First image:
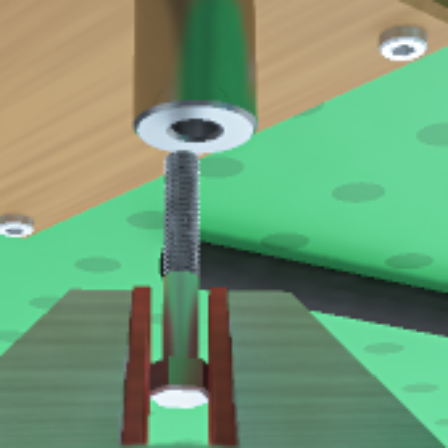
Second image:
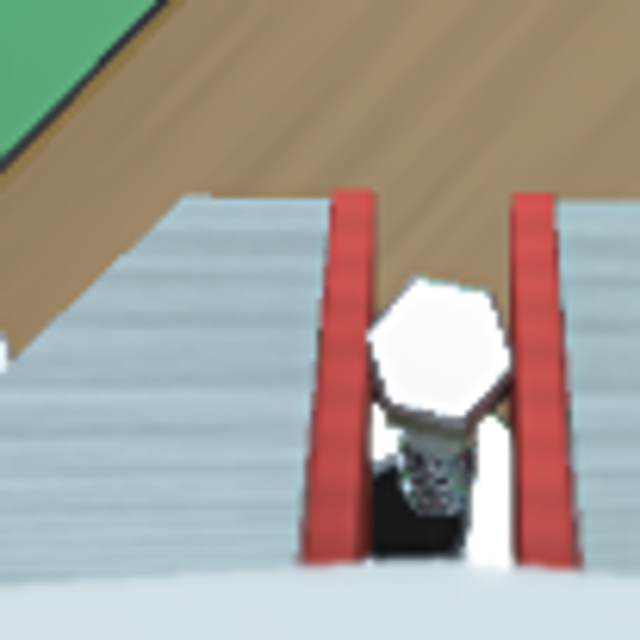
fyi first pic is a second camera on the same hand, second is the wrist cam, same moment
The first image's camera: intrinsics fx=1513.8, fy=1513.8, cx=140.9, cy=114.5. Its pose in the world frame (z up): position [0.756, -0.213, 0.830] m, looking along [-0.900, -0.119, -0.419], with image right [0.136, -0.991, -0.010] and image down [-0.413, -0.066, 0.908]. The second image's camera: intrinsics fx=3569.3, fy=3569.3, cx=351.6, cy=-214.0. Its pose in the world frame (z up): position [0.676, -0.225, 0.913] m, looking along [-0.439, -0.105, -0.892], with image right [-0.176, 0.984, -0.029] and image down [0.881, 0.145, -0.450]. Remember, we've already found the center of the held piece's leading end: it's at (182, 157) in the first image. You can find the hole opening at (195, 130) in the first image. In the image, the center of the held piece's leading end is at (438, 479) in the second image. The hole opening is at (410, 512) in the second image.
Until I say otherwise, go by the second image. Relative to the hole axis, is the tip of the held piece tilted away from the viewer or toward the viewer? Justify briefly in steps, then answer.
If it were straight, the held piece would be seen about 16° from end-on
It's seen about 11° from end-on
Its rear end leans 16 - 11 = 5° toward the viewer, so its tip points away from the viewer
So: Away
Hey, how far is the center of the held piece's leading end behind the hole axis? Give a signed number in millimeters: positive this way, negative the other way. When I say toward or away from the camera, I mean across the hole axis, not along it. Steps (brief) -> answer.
The second image: tip at (438, 479), hole at (410, 512)
The first image: tip at (182, 157), hole at (195, 130)
Let g be the gap along the axis, d the offset away from the second image's camera, and s the offset to the right in the second image
s ≈ 1.1 mm
In the second image it looks 1.2 mm out along the axis: 0.26 g + 0.96 d - 0.01 s = 1.2
In the first image it looks 2.3 mm out along the axis: 0.91 g + 0.41 d + 0.02 s = 2.3
Solving: g = 2.2 mm, d = 0.7 mm
So: 0.7
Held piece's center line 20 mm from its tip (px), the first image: (180, 383)
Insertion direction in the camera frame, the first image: [0.01, -0.91, 0.42]
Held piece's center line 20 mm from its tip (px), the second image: (439, 358)
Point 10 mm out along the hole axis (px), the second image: (406, 437)
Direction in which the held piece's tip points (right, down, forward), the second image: [0.02, 0.38, 0.92]
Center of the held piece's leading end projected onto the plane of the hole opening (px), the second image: (439, 495)
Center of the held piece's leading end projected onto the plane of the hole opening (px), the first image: (182, 134)
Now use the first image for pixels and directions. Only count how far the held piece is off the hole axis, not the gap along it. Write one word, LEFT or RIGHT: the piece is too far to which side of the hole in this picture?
LEFT
